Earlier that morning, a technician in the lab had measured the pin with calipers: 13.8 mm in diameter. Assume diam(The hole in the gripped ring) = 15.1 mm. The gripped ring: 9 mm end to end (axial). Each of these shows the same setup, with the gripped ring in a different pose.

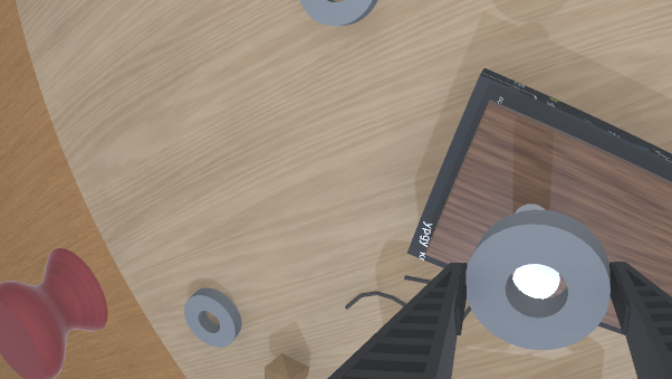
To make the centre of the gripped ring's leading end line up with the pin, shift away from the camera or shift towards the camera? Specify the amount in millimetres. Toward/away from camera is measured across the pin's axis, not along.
Away, 11.2 mm

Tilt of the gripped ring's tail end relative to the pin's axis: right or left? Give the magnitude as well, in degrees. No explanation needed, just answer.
Left, 9°

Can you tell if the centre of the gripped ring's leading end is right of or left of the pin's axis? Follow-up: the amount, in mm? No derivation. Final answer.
Right, 1.3 mm
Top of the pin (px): (536, 279)
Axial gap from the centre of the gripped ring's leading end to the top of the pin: 17.3 mm

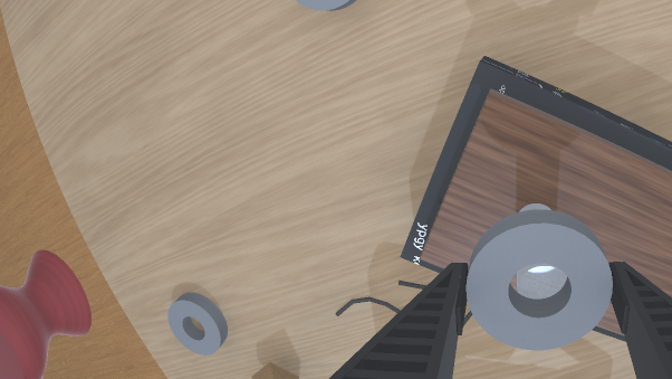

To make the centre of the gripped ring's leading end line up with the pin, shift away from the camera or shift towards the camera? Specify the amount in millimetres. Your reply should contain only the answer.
Away, 5.2 mm

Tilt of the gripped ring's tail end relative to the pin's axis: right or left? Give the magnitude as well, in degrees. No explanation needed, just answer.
0°

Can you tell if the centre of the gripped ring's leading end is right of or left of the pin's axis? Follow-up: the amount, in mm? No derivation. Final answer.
Left, 1.0 mm
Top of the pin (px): (543, 289)
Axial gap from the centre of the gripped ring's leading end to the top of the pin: 0.8 mm

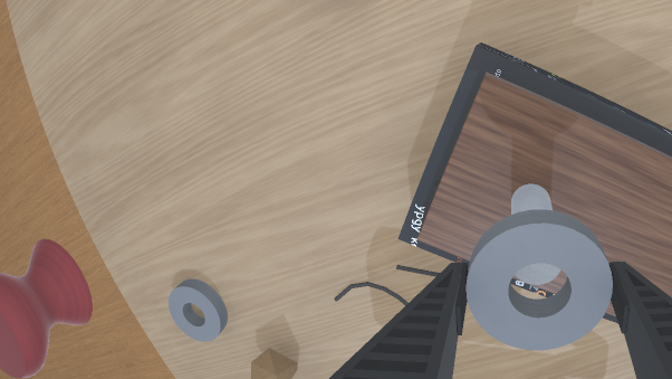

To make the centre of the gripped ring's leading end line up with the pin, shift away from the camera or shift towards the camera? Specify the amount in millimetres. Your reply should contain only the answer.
0.0 mm

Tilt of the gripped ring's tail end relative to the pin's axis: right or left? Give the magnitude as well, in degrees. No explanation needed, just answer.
0°

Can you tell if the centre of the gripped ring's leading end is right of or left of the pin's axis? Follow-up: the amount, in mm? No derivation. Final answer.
0.0 mm
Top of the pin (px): (536, 262)
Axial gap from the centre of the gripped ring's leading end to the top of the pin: 6.4 mm

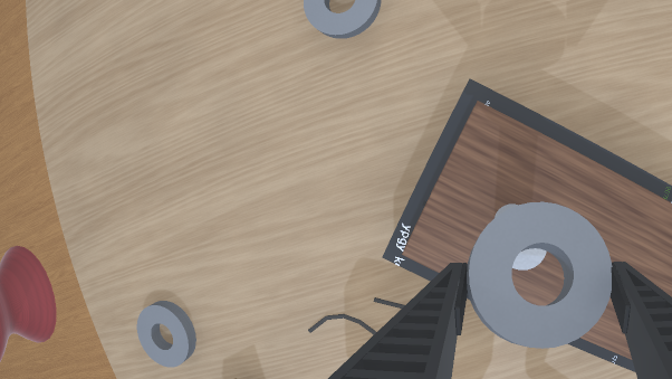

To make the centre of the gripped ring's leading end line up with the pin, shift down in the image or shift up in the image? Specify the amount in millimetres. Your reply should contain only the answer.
Up, 4.5 mm

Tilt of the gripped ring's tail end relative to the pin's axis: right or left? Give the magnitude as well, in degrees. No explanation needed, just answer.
Right, 6°

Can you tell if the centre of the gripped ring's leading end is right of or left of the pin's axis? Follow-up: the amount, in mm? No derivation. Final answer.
Right, 1.5 mm
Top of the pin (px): (523, 246)

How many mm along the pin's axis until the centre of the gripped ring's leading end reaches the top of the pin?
Can't tell exactly from nearly end-on: probably 4 to 20 mm. A look from the side would settle it.

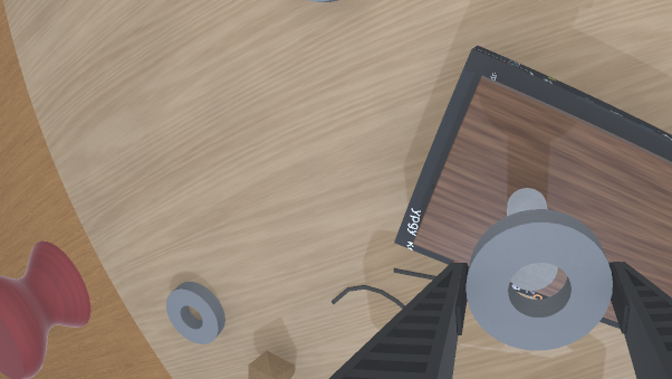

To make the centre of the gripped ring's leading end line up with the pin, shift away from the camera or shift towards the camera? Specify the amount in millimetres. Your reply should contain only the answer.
Away, 0.9 mm

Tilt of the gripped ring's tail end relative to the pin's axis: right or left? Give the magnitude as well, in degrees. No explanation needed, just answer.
0°

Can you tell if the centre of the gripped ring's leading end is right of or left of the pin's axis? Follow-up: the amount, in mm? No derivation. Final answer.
Right, 1.5 mm
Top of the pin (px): (531, 268)
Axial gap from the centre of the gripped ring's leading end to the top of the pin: 5.3 mm

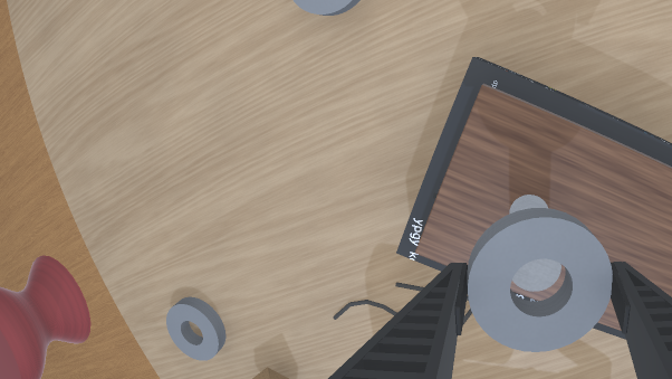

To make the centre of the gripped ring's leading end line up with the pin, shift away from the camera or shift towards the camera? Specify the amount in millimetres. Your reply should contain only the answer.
0.0 mm

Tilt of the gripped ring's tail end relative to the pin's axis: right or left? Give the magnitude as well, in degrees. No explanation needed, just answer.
Right, 6°

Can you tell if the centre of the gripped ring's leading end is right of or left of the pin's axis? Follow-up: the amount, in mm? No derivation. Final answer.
Right, 0.2 mm
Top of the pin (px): (534, 267)
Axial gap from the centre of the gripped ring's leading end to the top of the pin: 4.1 mm

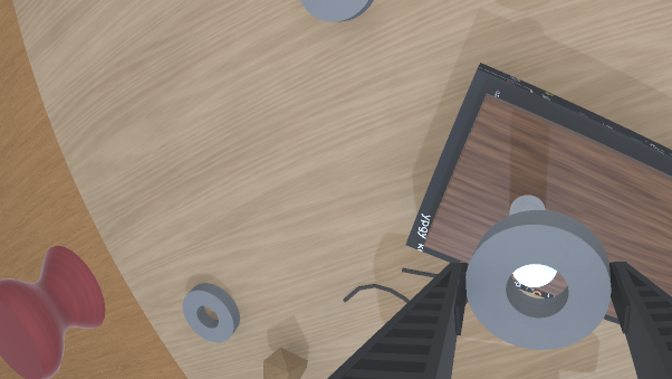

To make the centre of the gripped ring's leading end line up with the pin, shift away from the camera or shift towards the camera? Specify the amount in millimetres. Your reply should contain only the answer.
Away, 9.8 mm

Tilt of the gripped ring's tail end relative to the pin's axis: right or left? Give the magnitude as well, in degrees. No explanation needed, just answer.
Left, 10°

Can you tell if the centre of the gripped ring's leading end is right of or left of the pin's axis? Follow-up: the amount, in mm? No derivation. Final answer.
Right, 1.4 mm
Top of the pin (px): (534, 267)
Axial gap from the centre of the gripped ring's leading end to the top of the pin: 22.3 mm

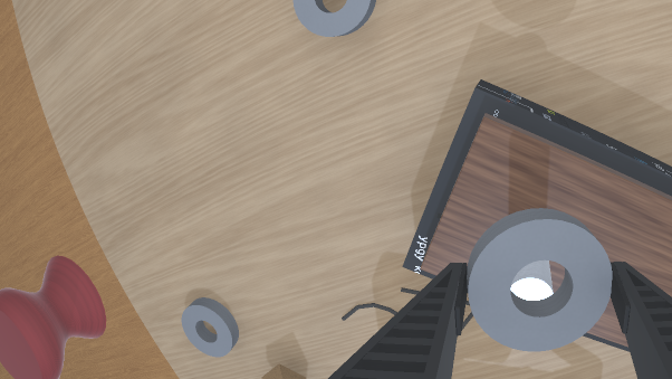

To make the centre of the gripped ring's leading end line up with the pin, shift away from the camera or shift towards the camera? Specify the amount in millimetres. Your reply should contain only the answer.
Away, 14.8 mm

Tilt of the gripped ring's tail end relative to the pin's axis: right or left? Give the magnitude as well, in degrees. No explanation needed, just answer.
Right, 8°

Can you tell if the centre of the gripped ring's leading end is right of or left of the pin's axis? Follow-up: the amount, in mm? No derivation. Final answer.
Right, 2.0 mm
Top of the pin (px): (530, 298)
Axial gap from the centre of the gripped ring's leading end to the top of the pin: 13.0 mm
